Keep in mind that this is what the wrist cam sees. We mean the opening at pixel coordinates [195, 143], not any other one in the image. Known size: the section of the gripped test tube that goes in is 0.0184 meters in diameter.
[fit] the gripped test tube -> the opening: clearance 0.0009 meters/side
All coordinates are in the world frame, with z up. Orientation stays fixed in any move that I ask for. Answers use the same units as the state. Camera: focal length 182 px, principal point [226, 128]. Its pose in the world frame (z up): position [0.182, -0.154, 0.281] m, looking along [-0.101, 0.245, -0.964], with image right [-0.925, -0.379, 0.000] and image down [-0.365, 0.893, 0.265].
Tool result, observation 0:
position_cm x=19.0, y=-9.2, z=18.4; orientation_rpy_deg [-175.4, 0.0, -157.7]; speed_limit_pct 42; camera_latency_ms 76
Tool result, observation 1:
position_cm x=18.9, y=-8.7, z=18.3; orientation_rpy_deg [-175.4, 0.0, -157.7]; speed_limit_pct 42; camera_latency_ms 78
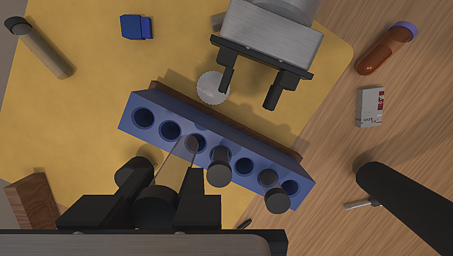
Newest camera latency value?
78 ms
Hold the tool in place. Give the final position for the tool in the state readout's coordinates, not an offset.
x=18.9, y=-8.7, z=18.3
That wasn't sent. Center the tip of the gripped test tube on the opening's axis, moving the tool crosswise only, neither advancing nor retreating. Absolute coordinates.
x=18.4, y=-7.5, z=18.3
